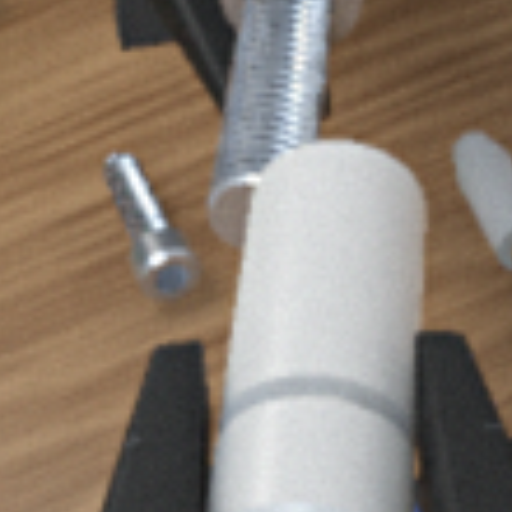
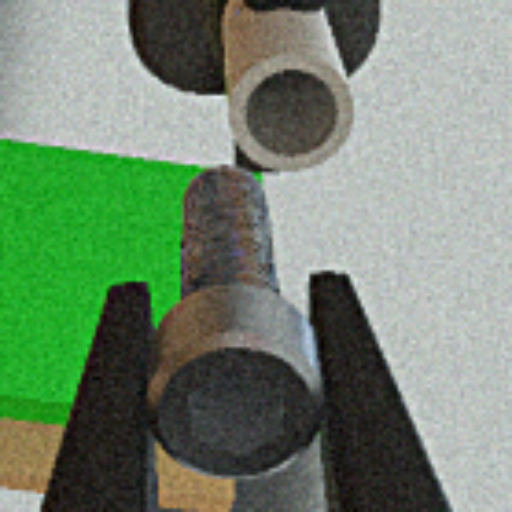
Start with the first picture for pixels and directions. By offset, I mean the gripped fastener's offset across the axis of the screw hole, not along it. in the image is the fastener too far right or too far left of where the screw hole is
too far left

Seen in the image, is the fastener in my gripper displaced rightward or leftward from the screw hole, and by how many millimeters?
Leftward, 5.7 mm

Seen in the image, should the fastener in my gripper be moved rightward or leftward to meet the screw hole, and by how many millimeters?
Rightward, 5.7 mm

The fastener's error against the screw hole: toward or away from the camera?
Away

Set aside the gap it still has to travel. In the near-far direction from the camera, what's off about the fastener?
It's too far from the camera.
